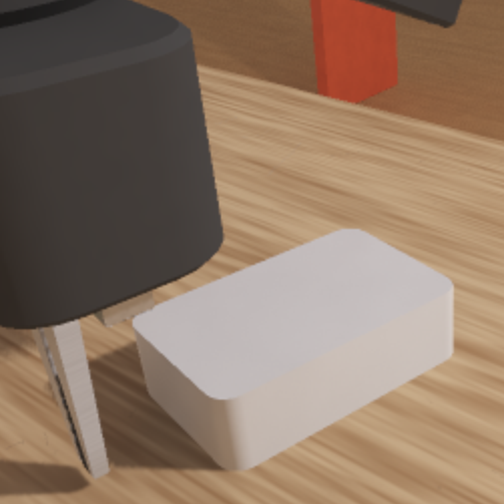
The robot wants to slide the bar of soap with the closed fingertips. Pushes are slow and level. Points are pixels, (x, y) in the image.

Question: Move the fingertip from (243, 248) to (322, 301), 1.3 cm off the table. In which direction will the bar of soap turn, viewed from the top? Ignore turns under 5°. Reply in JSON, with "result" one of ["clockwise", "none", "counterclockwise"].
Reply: {"result": "clockwise"}
